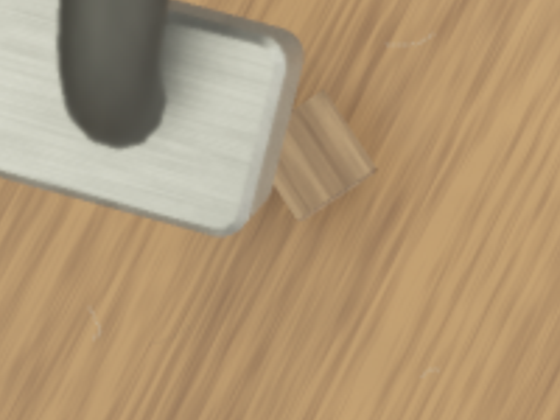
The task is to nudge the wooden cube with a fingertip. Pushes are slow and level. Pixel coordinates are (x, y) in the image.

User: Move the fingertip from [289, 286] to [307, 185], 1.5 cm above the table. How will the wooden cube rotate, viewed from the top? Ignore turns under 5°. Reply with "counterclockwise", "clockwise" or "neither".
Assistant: neither
